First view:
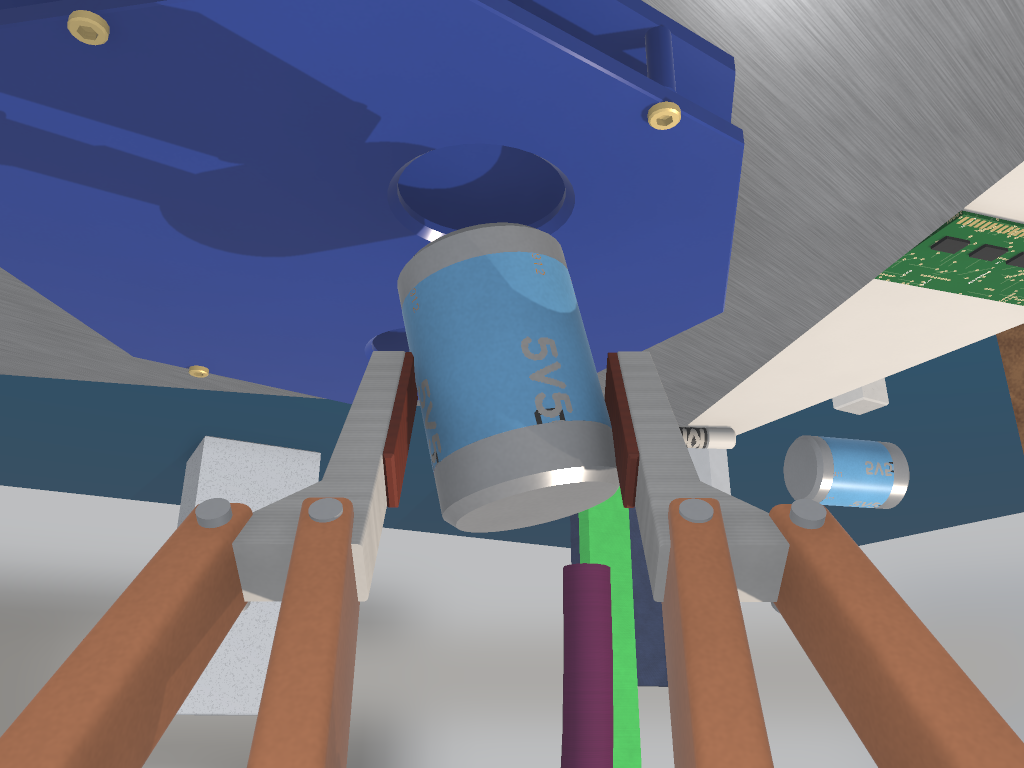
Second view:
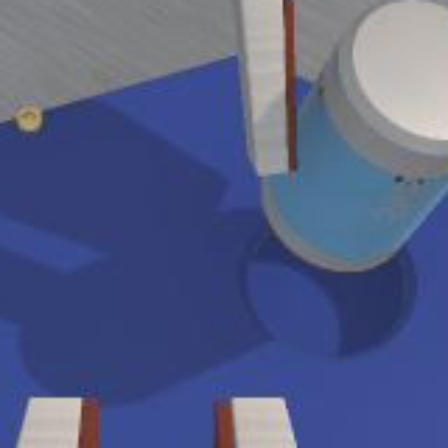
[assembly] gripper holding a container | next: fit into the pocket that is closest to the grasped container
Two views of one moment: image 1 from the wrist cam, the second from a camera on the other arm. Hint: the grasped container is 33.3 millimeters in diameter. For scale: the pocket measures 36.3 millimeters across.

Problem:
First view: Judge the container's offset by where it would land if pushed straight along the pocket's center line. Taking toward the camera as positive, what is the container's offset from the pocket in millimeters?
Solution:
7.9 mm

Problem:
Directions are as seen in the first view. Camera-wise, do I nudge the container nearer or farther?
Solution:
farther

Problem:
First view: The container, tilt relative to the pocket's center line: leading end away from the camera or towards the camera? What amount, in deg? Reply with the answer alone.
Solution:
0°

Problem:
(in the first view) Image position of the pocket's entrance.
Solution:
(481, 202)

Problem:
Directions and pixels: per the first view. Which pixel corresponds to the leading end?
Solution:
(479, 264)

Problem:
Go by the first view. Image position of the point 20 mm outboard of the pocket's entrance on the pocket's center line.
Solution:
(480, 284)

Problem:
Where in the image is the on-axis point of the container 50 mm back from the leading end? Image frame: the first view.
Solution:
(536, 506)

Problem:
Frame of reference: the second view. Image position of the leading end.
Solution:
(332, 206)

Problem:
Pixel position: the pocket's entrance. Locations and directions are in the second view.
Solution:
(327, 279)

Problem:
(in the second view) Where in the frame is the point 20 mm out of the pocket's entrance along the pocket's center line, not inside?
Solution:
(339, 238)

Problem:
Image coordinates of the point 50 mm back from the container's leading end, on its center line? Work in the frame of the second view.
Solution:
(428, 69)

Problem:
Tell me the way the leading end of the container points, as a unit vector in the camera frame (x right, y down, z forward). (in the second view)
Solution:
[-0.23, 0.33, 0.92]

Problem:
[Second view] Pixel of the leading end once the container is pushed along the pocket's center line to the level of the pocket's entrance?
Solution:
(321, 248)

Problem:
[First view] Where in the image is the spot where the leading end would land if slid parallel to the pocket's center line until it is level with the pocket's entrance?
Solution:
(480, 181)

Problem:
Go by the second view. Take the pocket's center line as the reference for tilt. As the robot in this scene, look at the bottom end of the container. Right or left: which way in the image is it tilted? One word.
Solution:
left

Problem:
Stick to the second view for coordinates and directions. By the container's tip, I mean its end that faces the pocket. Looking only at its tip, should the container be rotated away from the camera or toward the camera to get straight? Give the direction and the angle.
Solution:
Away from the camera, 5°

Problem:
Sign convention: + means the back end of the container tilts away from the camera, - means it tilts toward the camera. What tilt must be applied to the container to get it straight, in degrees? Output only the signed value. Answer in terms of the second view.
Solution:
-5
